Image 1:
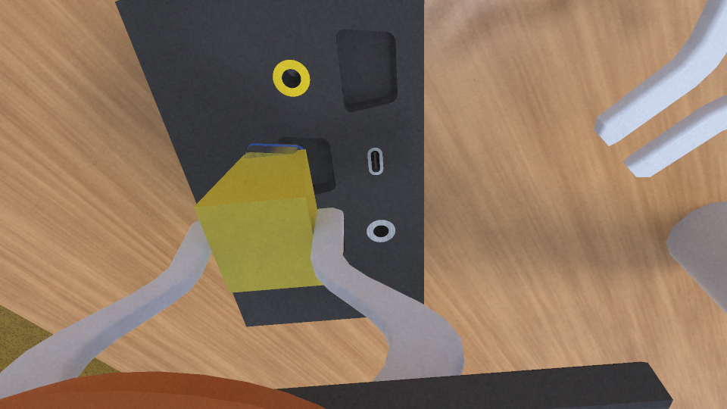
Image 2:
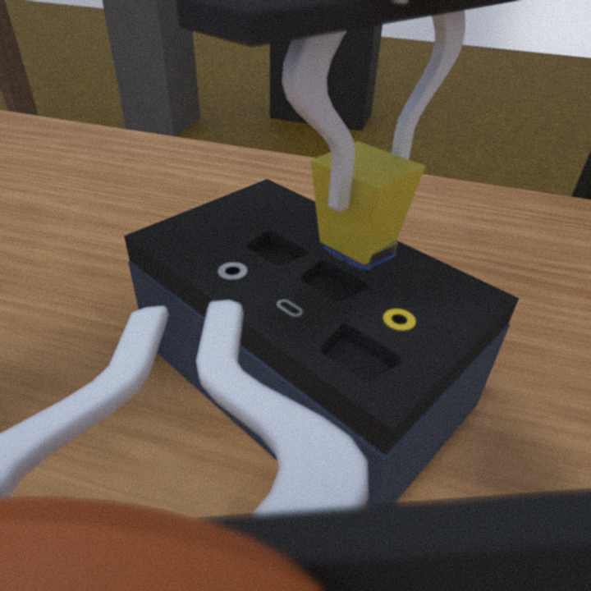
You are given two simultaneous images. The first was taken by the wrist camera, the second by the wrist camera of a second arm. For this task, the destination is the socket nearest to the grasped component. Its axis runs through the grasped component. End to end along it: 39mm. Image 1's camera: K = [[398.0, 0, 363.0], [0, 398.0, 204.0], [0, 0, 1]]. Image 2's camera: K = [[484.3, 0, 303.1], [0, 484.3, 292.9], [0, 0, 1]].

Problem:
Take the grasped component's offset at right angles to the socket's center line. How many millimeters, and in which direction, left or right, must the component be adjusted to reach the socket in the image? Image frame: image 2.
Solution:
8 mm, left

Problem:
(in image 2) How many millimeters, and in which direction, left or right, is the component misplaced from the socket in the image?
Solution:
8 mm, right

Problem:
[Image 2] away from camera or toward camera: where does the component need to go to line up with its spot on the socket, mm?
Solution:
toward camera, 2 mm
